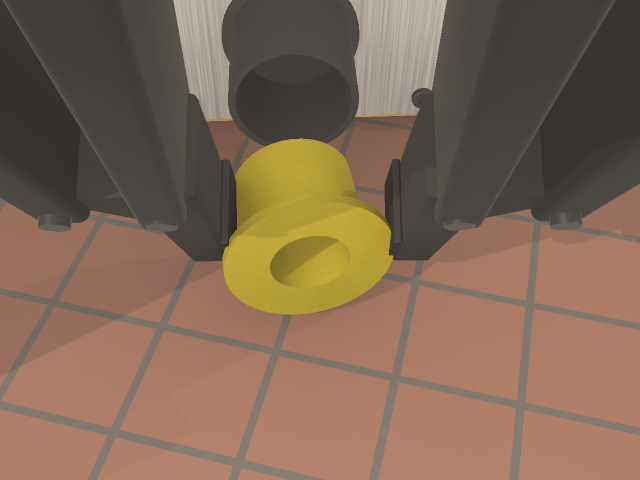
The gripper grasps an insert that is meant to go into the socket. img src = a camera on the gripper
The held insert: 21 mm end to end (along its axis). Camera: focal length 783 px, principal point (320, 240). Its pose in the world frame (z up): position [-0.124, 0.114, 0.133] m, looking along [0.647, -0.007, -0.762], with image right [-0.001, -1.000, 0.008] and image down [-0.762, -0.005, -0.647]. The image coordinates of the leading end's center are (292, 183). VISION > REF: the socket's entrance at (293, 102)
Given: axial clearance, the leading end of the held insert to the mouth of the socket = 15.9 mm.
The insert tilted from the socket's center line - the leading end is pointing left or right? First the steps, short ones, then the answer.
Leading end at (292, 183)
20 mm back along its center line: (309, 258)
If it were straight, that would be at (295, 260)
The difference has a component of 14.0 px right
At about 5.39 px/mm, that's 14.0 / 5.39 = 2.6 mm
Its back end leans asin(2.6 / 20) = 7° that way, so its leading end points left
Final answer: Left
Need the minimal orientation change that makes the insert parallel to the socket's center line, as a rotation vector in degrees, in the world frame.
[0, 0, -7]
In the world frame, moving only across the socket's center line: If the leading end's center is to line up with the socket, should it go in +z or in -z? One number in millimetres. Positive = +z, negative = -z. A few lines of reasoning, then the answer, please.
Move right ≈ 1.0 mm, along [0.05, -1.00, 0.01]
Move away from the camera ≈ -7.5 mm, along [0.00, -0.01, -1.00]
z: 1.0 × 0.01 + -7.5 × -1.0 = 7.5 mm
Final answer: 7.5
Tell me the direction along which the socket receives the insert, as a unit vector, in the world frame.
[1.00, 0.05, 0.00]
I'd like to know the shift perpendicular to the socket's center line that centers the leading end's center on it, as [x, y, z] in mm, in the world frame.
[0.0, -0.9, 7.5]
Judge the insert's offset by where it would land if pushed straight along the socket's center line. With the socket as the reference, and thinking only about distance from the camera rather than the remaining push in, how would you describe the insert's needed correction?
Closer to the camera
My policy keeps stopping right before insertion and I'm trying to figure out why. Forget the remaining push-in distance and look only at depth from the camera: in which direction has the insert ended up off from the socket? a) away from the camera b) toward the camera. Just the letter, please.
a
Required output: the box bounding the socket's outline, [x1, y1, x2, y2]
[235, 55, 351, 145]
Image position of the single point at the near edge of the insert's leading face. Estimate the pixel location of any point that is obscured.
(290, 139)
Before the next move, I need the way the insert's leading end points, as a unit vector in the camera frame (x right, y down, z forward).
[-0.18, -0.75, 0.64]
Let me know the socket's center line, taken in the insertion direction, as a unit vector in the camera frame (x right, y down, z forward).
[-0.05, -0.76, 0.65]
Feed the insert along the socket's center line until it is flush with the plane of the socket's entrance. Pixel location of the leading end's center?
(290, 130)
